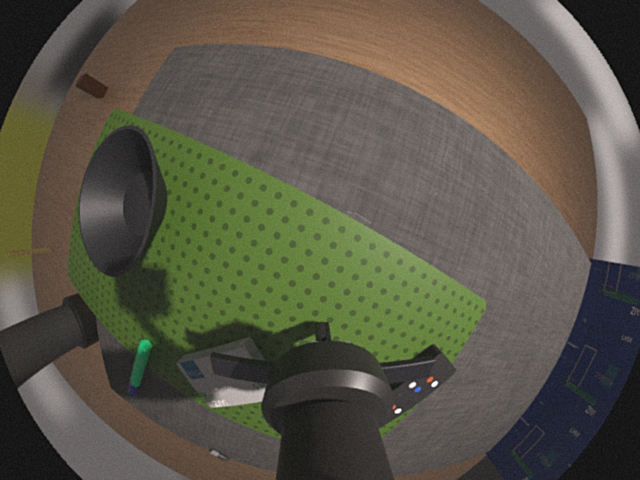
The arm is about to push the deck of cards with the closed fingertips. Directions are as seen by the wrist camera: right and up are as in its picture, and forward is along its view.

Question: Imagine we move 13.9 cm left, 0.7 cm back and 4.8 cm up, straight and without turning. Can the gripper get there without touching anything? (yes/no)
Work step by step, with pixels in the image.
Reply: Path of the gripper's tip: [321, 328] to [166, 265]
Height above the table: 0.9 cm to 0.9 cm
After 13.6 cm, a finger hits the bowl at [131, 265].
Answer: no
